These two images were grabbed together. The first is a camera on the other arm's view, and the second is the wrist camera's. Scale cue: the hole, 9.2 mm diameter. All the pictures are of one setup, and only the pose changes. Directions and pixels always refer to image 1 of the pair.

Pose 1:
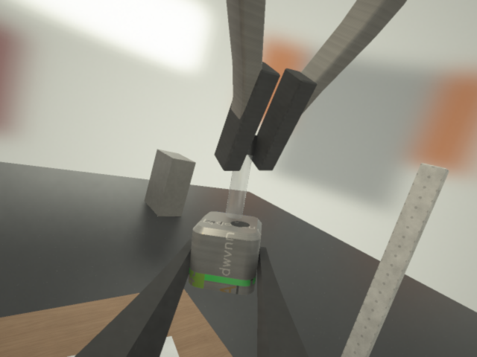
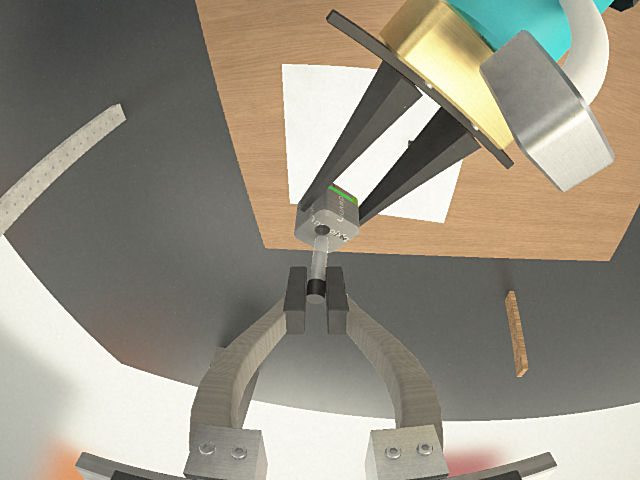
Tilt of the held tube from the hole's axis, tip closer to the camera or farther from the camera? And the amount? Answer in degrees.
Closer, 1 deg

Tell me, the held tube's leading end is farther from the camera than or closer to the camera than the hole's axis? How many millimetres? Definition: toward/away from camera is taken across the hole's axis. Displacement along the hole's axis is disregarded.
Farther, 5.5 mm

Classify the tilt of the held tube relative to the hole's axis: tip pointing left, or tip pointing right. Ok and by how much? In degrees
Left, 3 deg

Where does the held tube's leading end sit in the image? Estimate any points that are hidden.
[233, 216]

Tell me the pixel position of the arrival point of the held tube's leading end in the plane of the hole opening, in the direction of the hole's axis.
[233, 219]

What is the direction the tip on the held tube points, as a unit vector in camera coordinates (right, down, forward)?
[-0.16, 0.98, 0.12]

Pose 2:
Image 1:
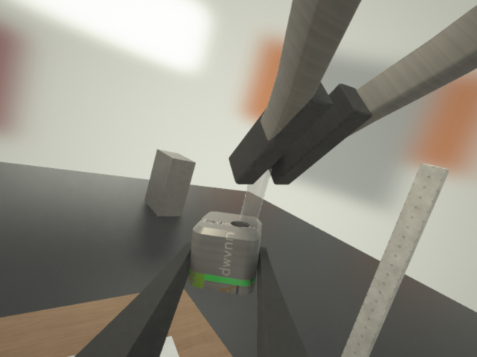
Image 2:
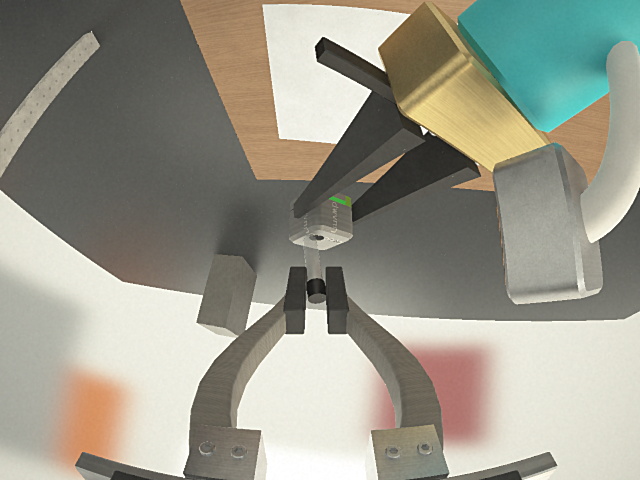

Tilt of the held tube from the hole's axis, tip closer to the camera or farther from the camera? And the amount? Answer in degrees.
Farther, 21 deg

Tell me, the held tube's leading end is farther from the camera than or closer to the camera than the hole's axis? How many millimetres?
Farther, 2.0 mm

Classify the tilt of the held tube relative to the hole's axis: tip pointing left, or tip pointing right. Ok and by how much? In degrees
Left, 6 deg

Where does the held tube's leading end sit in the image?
[248, 220]

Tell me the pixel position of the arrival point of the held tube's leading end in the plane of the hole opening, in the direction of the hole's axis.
[247, 223]

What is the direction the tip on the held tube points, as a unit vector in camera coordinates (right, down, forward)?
[-0.19, 0.86, 0.48]

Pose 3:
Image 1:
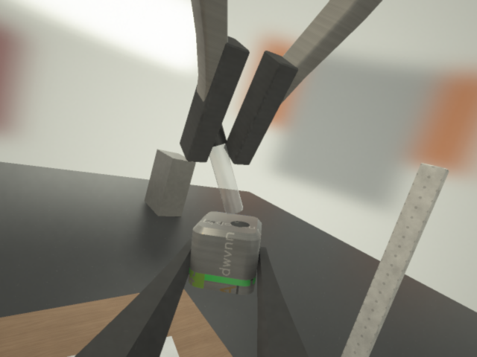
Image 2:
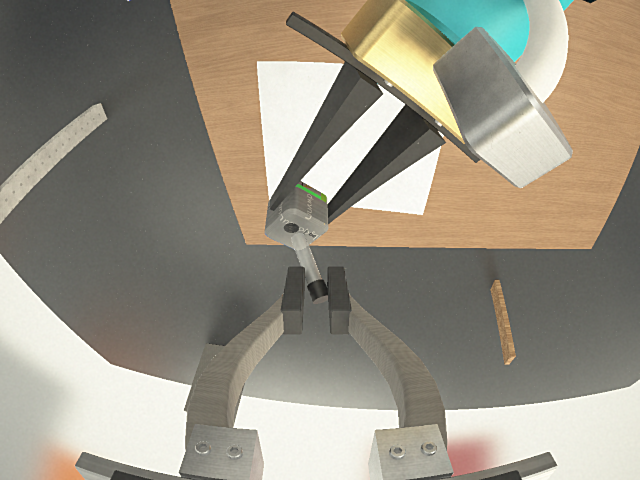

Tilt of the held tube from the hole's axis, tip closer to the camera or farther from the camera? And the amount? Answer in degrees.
Farther, 5 deg

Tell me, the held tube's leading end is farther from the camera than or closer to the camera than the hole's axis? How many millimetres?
Closer, 2.2 mm

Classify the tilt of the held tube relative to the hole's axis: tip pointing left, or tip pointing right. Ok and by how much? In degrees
Right, 21 deg

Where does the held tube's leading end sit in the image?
[234, 211]

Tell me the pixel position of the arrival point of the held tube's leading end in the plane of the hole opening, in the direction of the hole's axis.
[233, 224]

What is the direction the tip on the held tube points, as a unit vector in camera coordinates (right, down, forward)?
[0.26, 0.95, 0.19]

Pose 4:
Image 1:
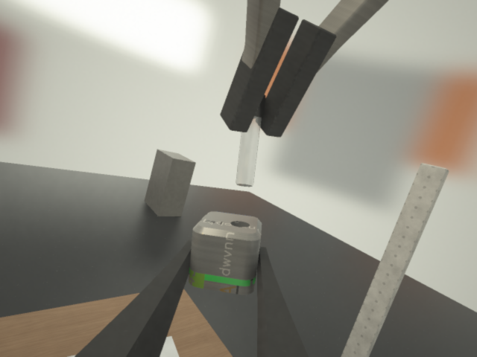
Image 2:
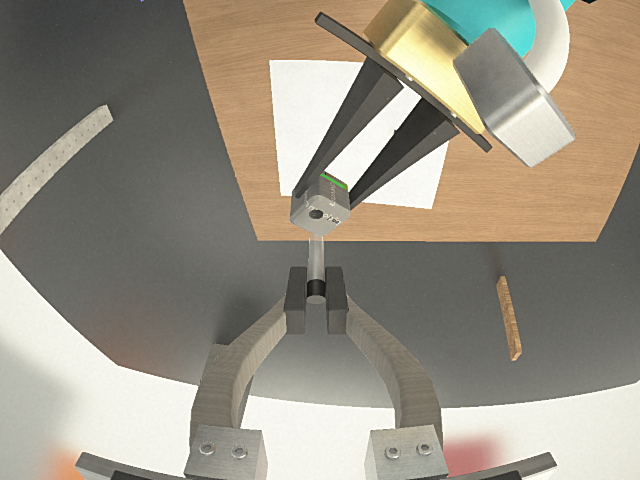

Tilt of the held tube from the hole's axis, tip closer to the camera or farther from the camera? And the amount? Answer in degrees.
0 deg

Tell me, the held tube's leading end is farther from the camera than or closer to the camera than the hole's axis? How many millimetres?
0.0 mm

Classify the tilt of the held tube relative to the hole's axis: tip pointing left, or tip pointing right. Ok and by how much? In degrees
0 deg

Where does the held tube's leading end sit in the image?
[244, 185]

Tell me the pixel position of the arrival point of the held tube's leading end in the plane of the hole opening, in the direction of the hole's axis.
[240, 224]

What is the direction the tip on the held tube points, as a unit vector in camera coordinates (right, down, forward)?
[-0.11, 0.99, 0.13]

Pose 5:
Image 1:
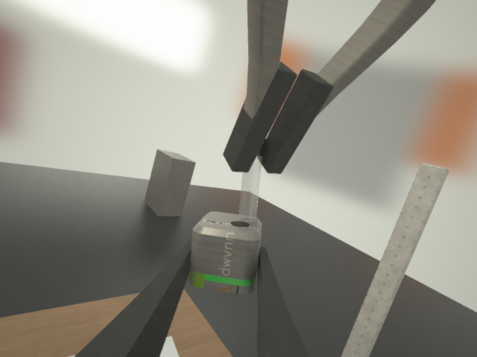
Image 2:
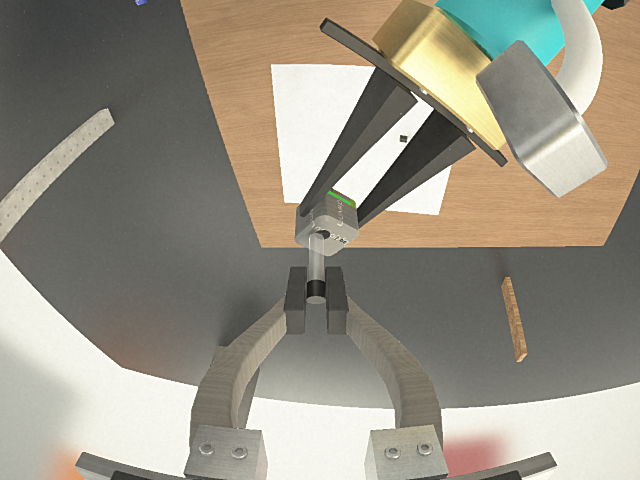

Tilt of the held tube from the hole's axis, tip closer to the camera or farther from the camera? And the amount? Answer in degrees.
Closer, 2 deg

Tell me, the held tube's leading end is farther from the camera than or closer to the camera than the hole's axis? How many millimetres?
Farther, 2.0 mm

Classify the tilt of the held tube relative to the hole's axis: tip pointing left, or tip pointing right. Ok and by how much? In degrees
Right, 1 deg

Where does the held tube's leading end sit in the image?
[247, 220]

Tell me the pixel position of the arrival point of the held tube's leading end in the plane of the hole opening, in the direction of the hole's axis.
[246, 223]

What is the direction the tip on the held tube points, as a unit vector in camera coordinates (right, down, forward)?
[-0.09, 0.99, 0.09]

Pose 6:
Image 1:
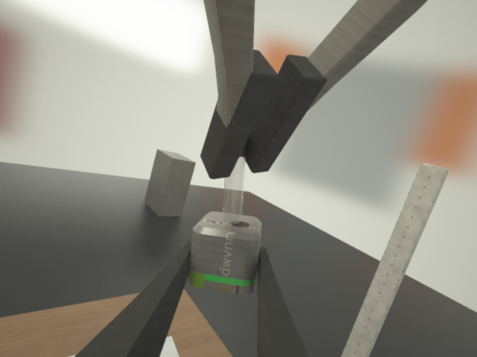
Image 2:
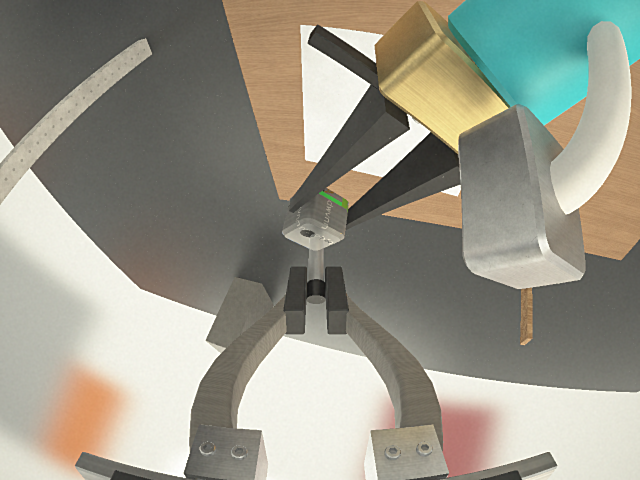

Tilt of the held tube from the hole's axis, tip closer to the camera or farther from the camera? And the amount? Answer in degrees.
Farther, 14 deg

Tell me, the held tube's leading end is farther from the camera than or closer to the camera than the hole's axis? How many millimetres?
Closer, 4.3 mm

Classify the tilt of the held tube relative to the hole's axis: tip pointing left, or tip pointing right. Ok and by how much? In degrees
Right, 2 deg

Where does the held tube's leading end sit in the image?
[232, 219]

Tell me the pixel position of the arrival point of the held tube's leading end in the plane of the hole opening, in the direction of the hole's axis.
[231, 226]

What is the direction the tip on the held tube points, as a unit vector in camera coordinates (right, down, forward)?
[-0.06, 0.93, 0.36]
